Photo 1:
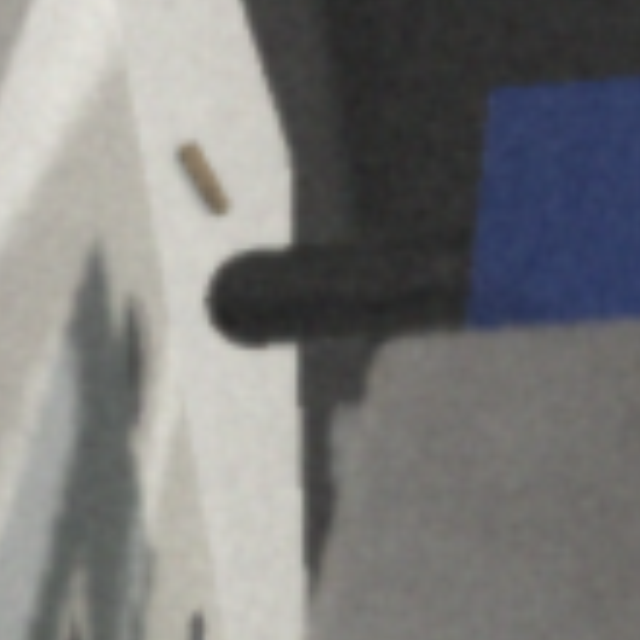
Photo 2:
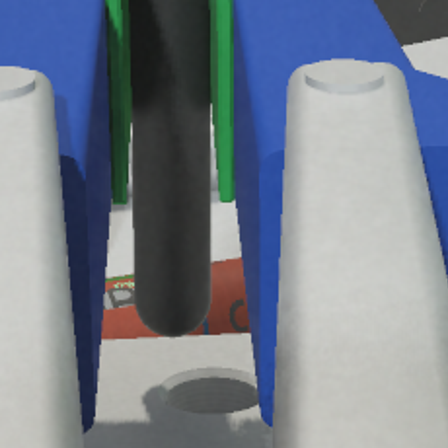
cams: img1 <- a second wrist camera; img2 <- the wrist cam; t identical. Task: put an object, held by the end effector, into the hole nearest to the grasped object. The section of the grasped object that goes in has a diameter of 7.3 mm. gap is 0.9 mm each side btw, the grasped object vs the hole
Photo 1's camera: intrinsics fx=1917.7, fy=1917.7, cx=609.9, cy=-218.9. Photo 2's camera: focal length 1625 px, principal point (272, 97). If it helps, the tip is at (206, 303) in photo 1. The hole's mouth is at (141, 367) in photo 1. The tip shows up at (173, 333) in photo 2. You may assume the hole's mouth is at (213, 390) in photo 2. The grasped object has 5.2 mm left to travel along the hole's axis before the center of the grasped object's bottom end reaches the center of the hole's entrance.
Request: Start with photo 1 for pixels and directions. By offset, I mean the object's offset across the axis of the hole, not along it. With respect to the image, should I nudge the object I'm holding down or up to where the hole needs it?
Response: down
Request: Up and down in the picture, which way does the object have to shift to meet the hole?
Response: Down
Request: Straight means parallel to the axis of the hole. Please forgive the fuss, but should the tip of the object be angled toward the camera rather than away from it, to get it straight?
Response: Yes
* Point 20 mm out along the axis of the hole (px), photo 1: (407, 335)
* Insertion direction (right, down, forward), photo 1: [-0.99, 0.10, -0.08]
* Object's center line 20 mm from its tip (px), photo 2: (171, 134)
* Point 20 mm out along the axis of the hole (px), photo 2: (213, 190)
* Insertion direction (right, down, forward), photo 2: [-0.01, 0.97, 0.25]
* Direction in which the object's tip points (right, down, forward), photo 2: [-0.01, 0.96, 0.29]
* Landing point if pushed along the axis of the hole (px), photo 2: (173, 383)
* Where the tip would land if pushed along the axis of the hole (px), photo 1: (136, 311)
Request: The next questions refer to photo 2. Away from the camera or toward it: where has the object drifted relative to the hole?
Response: Away from it
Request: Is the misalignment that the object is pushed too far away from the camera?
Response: Yes
